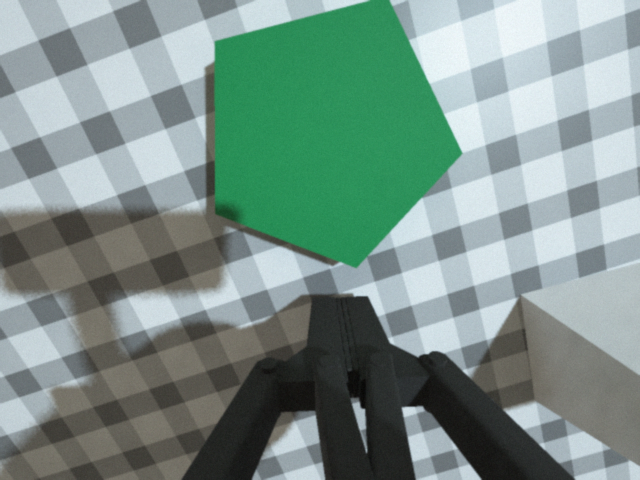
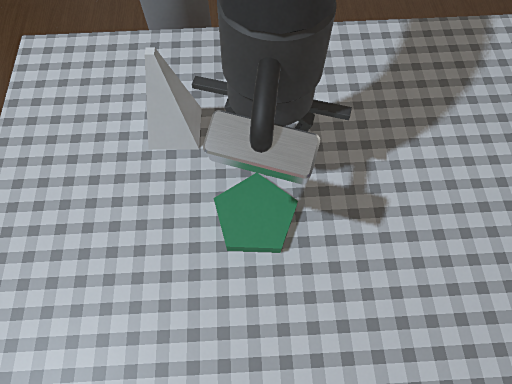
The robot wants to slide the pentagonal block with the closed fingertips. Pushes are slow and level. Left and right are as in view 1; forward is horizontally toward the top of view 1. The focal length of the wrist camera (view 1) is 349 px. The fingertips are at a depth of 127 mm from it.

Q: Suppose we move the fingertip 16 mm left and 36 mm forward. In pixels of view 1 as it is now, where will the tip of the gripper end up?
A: (294, 210)

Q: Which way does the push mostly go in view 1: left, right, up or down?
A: up

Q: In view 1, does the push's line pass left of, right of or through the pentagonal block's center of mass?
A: Left of it

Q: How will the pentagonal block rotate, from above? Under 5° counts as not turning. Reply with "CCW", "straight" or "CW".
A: CW
